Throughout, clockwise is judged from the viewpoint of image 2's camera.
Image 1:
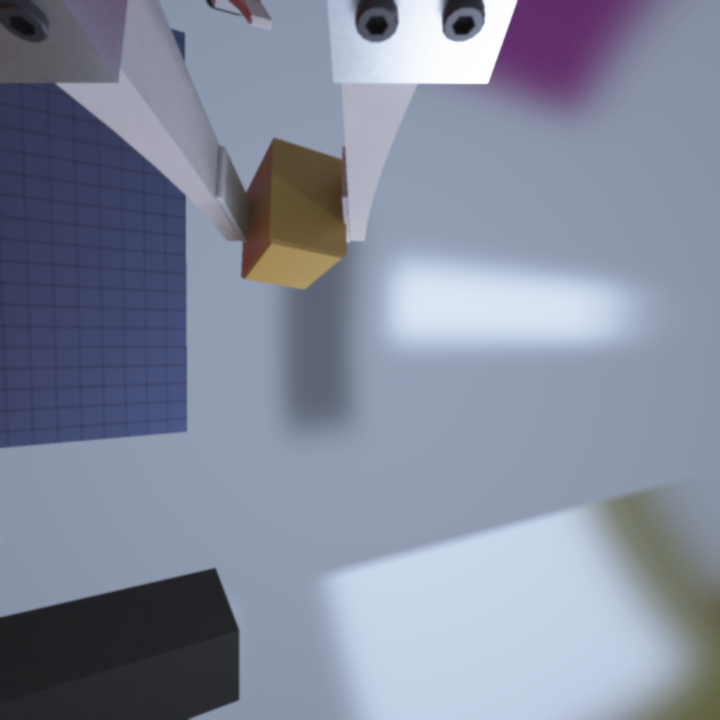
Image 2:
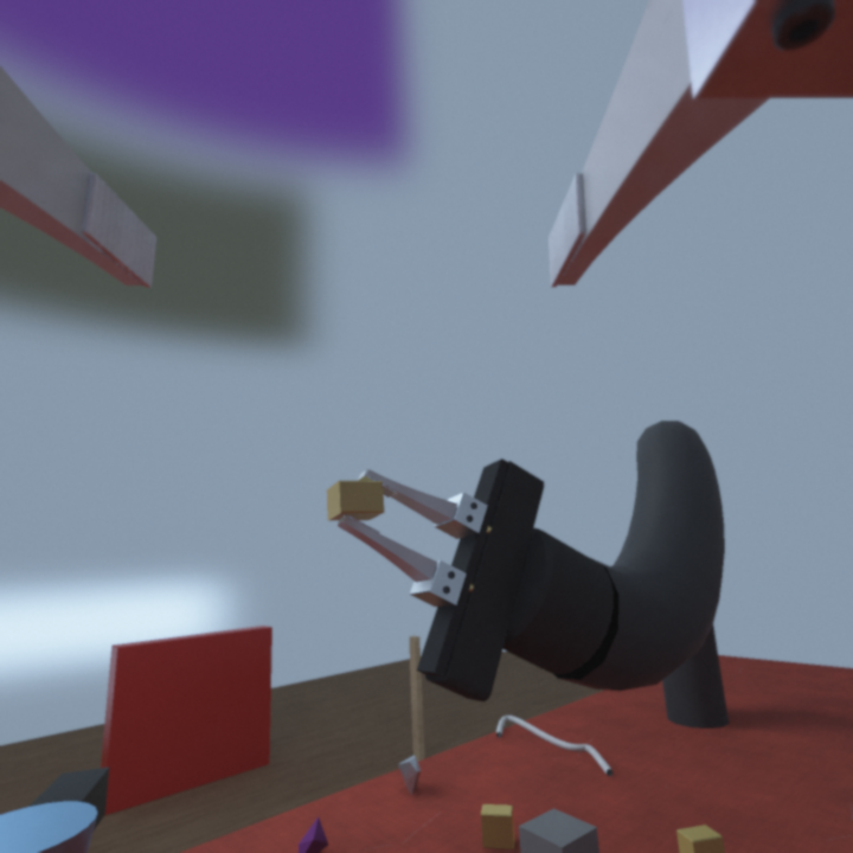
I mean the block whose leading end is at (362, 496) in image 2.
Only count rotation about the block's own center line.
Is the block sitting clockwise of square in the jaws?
No
